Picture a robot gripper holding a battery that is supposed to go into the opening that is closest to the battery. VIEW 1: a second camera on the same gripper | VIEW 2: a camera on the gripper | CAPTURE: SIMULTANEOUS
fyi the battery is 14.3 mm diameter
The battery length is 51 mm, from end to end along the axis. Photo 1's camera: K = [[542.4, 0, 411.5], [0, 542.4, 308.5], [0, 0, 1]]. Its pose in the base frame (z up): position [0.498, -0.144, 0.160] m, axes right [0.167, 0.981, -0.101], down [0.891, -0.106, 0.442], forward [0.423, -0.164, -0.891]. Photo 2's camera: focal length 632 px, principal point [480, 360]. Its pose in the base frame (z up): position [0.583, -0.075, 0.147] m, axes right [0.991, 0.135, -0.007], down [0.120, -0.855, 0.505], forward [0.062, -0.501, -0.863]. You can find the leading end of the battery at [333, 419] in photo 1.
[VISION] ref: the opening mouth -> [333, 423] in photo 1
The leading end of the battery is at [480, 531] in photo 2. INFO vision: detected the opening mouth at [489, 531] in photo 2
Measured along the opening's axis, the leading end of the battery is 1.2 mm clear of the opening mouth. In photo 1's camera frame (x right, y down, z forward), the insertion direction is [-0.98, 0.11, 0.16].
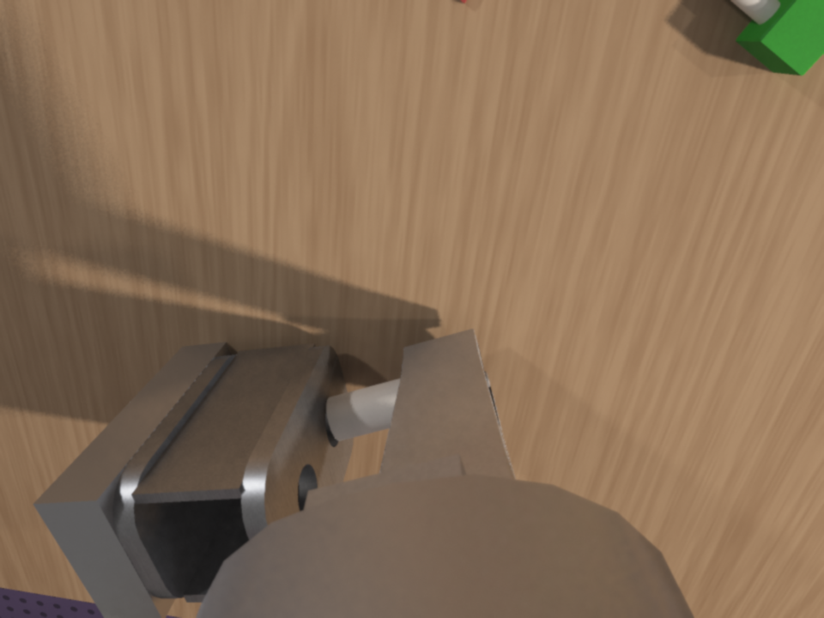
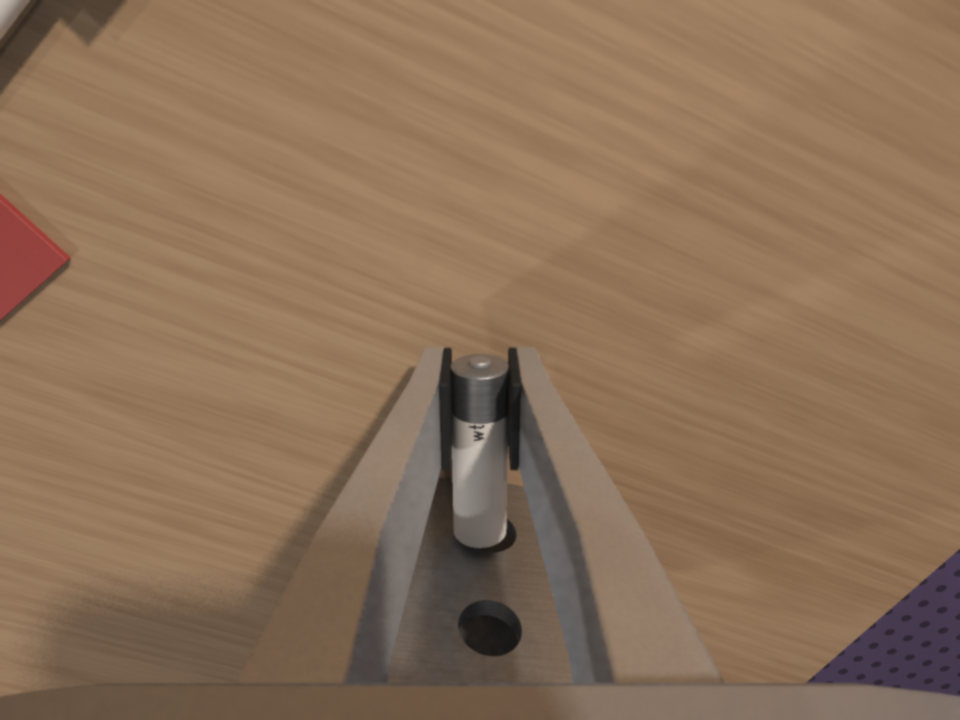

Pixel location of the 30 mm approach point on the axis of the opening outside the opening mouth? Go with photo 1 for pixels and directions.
[423, 416]
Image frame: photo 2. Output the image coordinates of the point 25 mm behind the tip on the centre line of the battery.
[480, 453]
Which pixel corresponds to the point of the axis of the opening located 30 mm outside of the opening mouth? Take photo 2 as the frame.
[506, 445]
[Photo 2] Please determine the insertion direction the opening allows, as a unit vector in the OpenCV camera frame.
[-0.14, 0.85, 0.50]
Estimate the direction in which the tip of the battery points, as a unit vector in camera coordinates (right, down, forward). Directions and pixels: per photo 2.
[0.00, 0.91, 0.41]
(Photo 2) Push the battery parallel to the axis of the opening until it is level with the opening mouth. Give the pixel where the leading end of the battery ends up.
[479, 534]
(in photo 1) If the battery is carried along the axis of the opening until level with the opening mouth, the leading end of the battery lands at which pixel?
[330, 419]
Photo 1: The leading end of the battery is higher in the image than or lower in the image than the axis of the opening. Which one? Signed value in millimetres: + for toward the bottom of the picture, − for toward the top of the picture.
-1.3
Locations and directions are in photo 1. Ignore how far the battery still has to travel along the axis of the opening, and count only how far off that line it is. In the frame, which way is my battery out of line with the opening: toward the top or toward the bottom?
top
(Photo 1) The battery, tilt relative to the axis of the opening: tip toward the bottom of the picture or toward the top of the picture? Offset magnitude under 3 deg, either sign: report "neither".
down
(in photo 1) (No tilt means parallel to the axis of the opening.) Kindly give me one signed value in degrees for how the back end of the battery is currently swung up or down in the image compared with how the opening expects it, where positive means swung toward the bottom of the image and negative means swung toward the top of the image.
-10°
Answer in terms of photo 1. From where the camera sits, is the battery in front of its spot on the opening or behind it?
in front
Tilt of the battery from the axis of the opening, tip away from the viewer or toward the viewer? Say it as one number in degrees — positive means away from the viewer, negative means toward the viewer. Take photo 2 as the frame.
-5
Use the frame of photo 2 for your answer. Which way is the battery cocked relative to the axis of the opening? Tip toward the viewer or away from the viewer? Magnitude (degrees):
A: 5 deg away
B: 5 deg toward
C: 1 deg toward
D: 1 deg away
B
